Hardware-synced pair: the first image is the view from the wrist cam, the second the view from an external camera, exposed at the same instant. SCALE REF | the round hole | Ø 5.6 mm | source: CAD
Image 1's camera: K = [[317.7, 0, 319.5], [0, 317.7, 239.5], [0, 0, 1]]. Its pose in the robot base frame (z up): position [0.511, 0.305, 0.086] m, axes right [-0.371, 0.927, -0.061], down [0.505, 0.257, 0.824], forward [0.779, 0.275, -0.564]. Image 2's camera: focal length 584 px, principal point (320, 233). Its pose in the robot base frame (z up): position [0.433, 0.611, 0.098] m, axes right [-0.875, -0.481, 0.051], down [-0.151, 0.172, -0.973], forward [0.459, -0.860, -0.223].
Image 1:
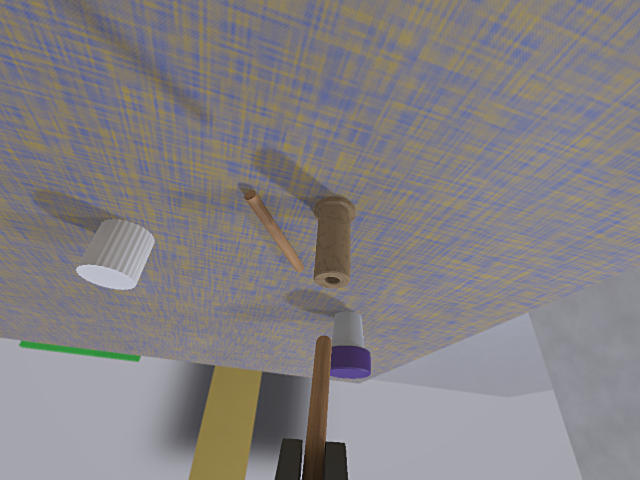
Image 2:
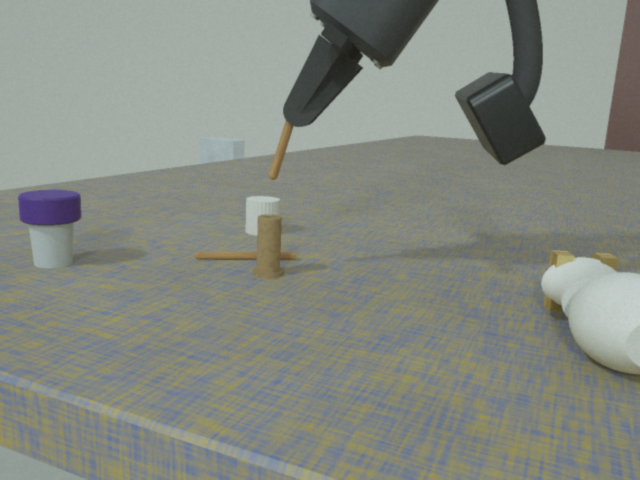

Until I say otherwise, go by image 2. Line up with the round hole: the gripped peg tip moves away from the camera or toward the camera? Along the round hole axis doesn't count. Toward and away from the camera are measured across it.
Toward

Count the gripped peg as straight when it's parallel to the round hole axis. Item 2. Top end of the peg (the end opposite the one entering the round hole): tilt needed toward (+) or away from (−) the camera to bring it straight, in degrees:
-2°

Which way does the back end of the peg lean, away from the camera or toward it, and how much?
Toward the camera, 2 degrees.

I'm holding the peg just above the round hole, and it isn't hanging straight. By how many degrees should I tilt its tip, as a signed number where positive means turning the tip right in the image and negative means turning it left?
16°

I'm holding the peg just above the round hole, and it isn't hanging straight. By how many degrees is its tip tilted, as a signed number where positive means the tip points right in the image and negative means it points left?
-16°
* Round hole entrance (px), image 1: (331, 280)
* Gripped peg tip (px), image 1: (324, 336)
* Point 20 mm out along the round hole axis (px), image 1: (329, 335)
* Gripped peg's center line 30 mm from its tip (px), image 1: (315, 439)
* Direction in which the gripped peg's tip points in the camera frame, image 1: [0.08, -0.64, 0.76]
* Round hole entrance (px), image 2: (269, 216)
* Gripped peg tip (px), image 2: (271, 179)
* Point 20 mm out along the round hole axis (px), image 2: (271, 180)
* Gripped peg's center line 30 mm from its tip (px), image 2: (288, 126)
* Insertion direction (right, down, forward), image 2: [-0.05, 0.97, 0.22]
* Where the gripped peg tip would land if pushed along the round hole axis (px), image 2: (270, 216)
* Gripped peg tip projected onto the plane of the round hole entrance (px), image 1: (327, 280)
